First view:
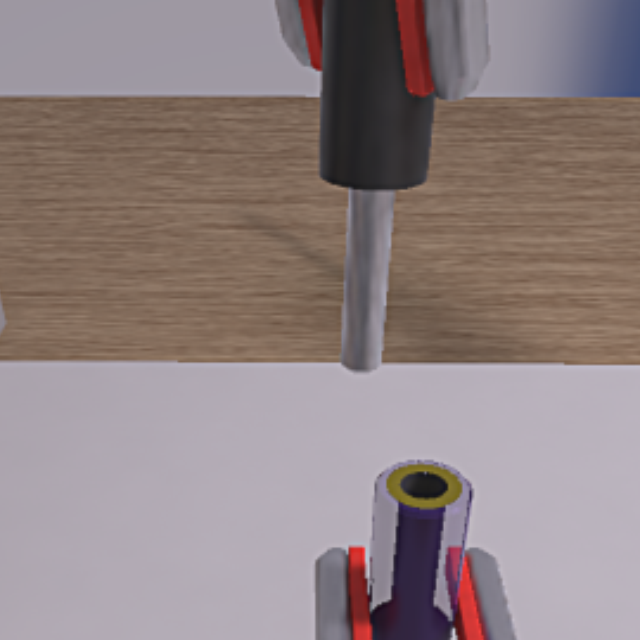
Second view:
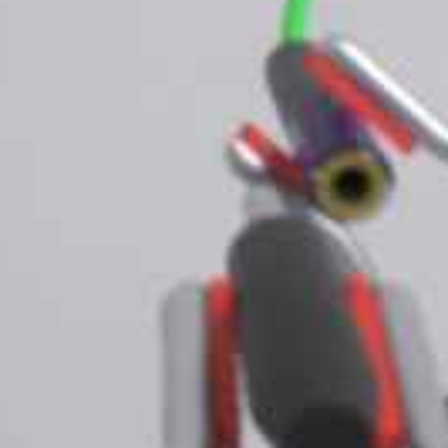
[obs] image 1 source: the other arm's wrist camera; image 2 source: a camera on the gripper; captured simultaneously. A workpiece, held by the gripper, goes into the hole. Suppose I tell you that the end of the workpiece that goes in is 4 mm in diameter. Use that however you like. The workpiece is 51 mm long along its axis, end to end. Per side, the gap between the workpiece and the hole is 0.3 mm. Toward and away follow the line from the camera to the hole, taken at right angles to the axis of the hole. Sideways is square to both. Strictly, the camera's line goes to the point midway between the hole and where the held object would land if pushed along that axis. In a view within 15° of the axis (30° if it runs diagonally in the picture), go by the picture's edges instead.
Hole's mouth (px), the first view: (423, 485)
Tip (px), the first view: (360, 367)
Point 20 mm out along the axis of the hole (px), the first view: (444, 286)
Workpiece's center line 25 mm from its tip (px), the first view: (378, 83)
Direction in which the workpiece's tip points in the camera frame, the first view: [-0.02, 0.78, 0.62]
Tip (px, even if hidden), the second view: (260, 202)
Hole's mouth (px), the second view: (351, 185)
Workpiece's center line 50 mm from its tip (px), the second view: (326, 441)
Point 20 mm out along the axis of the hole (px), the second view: (384, 256)
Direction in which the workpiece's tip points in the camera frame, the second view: [0.00, -0.34, 0.94]
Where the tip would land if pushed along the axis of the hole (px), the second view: (254, 176)
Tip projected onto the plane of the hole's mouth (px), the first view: (357, 437)
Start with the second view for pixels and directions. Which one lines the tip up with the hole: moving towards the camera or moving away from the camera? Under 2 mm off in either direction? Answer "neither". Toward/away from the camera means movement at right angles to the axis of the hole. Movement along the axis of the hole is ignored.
Away
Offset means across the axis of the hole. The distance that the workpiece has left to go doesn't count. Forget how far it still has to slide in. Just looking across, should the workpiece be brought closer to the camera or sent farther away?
farther away
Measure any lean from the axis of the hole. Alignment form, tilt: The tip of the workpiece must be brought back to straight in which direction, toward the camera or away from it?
The tip must be brought back 2° toward the camera.
